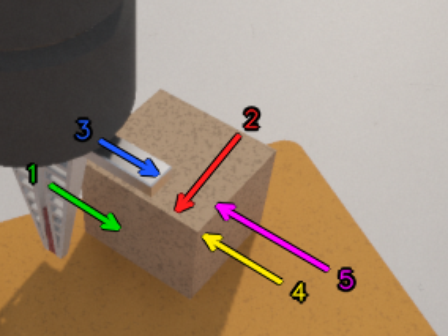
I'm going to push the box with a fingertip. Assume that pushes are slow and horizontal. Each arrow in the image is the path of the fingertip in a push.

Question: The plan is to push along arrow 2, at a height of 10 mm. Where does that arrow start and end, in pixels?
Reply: From (238, 136) to (178, 209)

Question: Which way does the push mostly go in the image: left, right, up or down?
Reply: down

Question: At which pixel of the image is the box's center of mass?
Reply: (175, 193)

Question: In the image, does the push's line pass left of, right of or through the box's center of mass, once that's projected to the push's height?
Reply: Through it

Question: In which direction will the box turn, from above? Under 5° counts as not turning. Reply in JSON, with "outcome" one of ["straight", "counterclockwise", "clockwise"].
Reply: {"outcome": "straight"}
